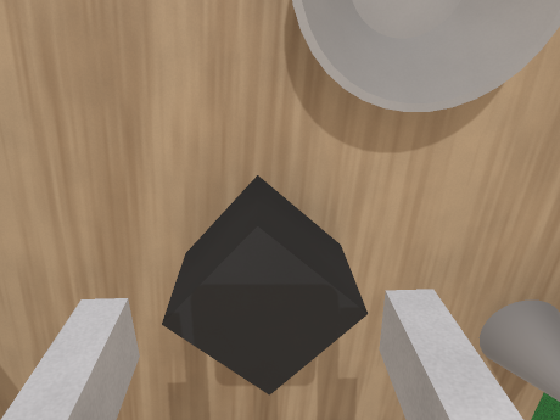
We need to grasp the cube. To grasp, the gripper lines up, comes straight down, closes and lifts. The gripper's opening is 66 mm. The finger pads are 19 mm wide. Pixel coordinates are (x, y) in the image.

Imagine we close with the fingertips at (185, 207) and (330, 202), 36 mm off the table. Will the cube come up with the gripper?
No
